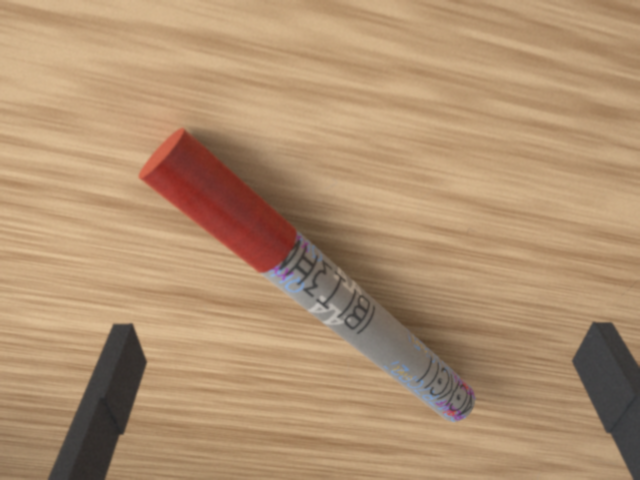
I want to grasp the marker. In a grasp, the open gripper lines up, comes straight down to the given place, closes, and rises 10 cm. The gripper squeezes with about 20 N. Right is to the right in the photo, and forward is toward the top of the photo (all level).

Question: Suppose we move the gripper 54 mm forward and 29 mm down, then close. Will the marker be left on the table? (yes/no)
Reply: yes

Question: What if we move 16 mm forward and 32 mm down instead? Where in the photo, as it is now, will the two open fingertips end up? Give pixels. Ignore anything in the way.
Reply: [160, 208] and [552, 207]

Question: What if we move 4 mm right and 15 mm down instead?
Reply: [172, 297] and [572, 295]

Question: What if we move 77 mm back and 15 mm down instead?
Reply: [202, 444] and [491, 443]

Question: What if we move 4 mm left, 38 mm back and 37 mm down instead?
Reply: [184, 327] and [486, 327]

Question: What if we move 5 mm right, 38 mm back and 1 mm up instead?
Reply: [188, 429] and [555, 428]

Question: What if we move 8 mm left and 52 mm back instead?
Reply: [154, 450] and [497, 449]
